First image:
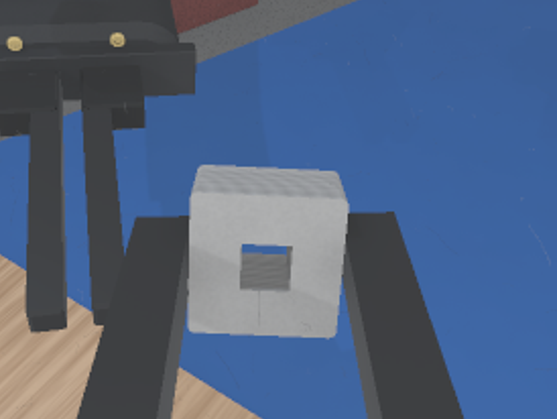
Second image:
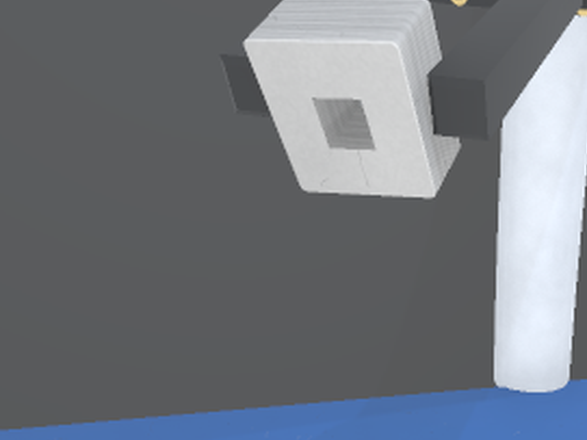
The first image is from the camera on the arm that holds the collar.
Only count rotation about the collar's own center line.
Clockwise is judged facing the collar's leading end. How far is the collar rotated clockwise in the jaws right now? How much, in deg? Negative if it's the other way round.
-4.1

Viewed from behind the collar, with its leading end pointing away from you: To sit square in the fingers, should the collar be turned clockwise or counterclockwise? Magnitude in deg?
Counterclockwise, 4.1°

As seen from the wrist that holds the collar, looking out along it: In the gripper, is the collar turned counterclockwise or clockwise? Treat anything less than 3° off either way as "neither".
Clockwise
